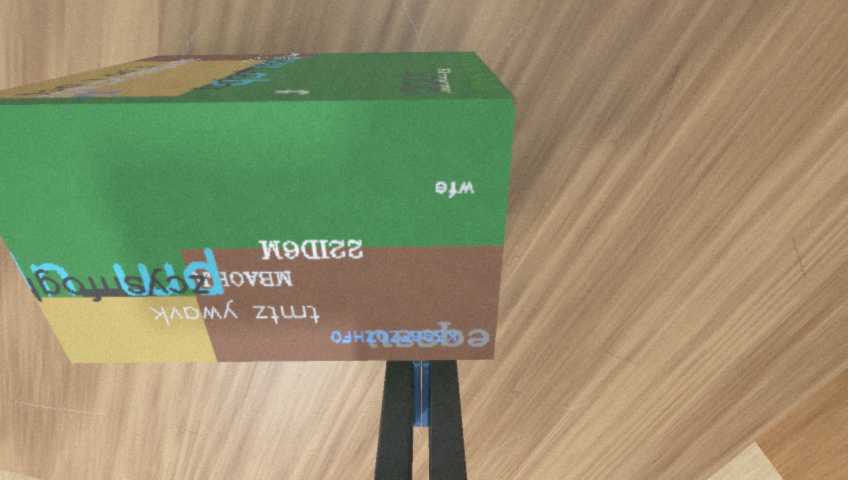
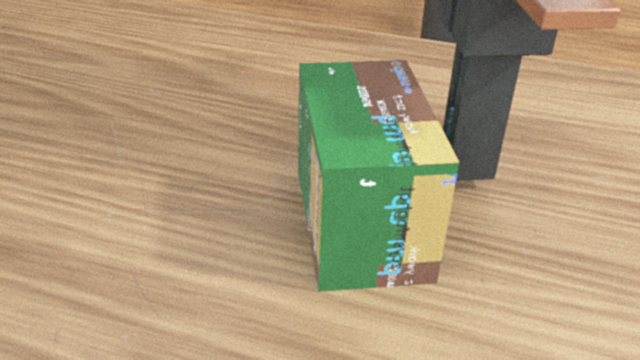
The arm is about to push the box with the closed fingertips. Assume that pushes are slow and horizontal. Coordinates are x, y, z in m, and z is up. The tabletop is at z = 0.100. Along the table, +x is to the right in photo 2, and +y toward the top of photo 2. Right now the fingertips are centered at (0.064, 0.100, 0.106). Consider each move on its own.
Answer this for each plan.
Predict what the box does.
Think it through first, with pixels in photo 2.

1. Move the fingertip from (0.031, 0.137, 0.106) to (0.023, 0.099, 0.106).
Center of mass: (365, 168)
Path: (385, 125) to (373, 170)
Looking along the push, its line passes 0.001 m left of the center of mass.
That leaves almost no lever to turn it.
Answer: It slides along with almost no turn.

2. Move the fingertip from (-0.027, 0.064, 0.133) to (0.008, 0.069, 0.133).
Center of mass: (365, 168)
Path: (254, 163) to (347, 158)
The line of the push goes through the center of mass.
That leaves almost no lever to turn it.
Answer: It slides along with almost no turn.

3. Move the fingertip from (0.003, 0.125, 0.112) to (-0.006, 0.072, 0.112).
Center of mass: (365, 168)
Path: (328, 126) to (308, 194)
Looking along the push, its line passes 0.022 m right of the center of mass.
Pushing on the right turns it counterclockwise.
Answer: It slides, and turns counterclockwise by about 20° (seen from above).

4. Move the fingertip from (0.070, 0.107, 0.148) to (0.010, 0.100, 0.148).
Center of mass: (365, 168)
Path: (492, 79) to (350, 84)
Looking along the push, its line passes 0.031 m right of the center of mass.
Pushing on the right turns it counterclockwise.
Answer: It slides, and turns counterclockwise by about 35° (seen from above).

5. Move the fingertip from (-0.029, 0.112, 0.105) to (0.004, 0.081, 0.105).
Center of mass: (365, 168)
Path: (259, 152) to (331, 195)
The line of the push goes through the center of mass.
The fingertip meets that side 51° from head-on, so it slides along it, and the force ends up left of the center of mass.
That turns it clockwise.
Answer: It slides, and turns clockwise by about 20° (seen from above).

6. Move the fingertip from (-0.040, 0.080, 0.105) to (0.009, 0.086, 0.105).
Center of mass: (365, 168)
Path: (229, 195) to (343, 188)
Looking along the push, its line passes 0.017 m left of the center of mass.
Pushing on the left turns it clockwise.
Answer: It slides, and turns clockwise by about 25° (seen from above).
